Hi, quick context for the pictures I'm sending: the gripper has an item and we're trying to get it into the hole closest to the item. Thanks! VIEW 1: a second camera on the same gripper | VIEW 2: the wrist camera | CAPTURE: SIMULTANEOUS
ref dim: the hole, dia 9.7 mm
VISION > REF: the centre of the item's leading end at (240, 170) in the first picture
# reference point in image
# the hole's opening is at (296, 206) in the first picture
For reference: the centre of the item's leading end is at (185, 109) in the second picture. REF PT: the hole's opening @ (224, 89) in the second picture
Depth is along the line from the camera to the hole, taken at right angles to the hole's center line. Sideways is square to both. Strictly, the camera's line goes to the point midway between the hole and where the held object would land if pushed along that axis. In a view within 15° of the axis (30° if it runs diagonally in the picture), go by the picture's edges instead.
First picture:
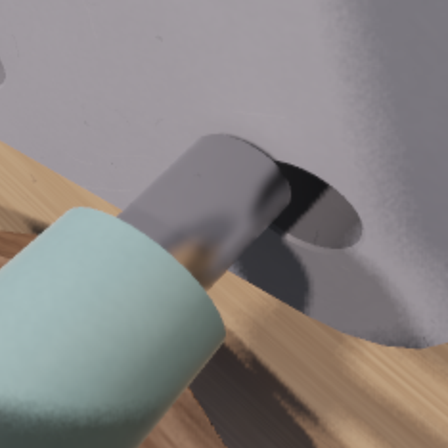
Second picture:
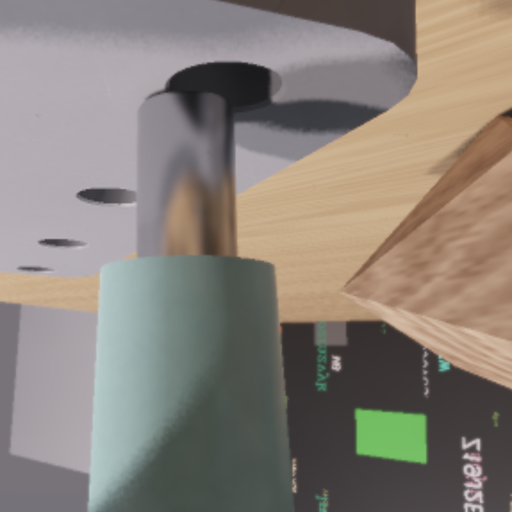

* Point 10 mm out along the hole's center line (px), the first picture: (227, 277)
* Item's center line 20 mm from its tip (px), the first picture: (99, 314)
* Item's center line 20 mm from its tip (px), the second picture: (187, 326)
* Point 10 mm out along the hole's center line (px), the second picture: (222, 201)
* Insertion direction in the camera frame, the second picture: [0.05, -0.98, 0.17]
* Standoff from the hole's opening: 0.4 mm
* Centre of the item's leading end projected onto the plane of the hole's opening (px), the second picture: (185, 106)
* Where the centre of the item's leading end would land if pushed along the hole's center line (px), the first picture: (242, 168)

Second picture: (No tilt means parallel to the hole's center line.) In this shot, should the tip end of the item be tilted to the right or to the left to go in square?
It should be tilted to the right.

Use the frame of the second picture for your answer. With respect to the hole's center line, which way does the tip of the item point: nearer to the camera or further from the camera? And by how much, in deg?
1° nearer

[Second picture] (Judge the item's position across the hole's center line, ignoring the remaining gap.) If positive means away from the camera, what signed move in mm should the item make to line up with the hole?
-3.6 mm

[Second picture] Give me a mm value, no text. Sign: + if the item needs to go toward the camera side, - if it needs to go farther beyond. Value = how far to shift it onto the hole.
3.6
